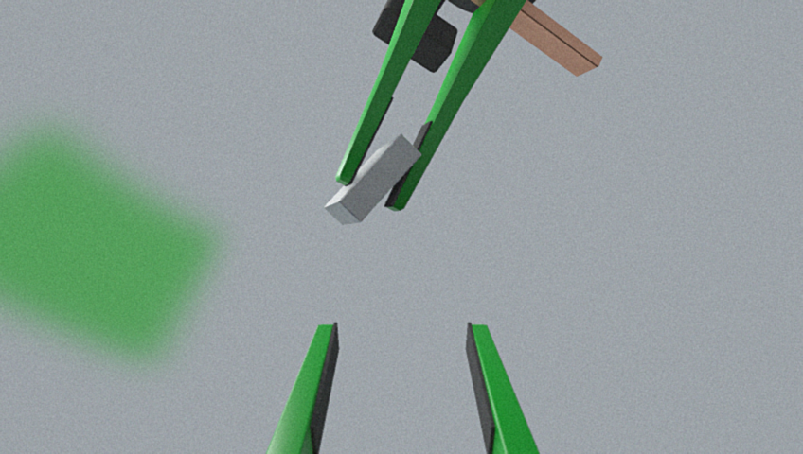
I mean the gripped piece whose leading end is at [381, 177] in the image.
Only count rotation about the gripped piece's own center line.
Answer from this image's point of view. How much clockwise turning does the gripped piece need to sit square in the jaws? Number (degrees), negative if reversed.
-16.6
